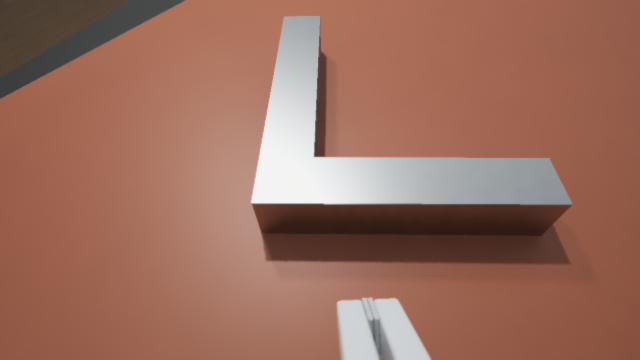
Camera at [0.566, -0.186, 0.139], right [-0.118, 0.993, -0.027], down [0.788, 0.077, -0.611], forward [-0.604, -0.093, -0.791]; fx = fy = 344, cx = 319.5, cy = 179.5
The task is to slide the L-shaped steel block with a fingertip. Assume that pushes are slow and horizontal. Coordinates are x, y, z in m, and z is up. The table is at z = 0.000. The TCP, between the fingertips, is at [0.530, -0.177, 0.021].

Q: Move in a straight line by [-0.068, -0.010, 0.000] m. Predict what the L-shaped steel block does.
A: It slides along with almost no turn.

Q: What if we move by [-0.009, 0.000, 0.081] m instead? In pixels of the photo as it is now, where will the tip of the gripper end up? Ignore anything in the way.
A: [410, 109]
